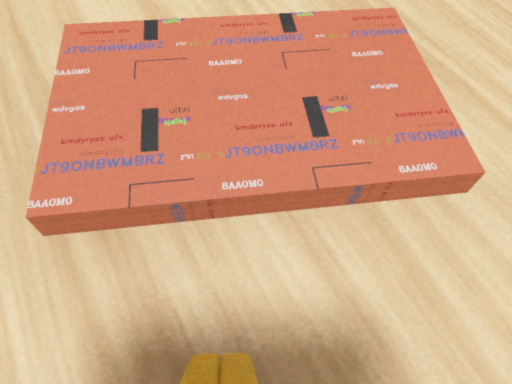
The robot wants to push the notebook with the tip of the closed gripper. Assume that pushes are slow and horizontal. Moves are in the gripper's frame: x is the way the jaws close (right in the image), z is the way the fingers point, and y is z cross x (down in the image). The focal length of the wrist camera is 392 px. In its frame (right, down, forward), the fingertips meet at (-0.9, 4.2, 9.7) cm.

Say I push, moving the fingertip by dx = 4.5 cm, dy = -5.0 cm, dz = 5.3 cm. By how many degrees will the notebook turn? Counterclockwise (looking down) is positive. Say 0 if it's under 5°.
19
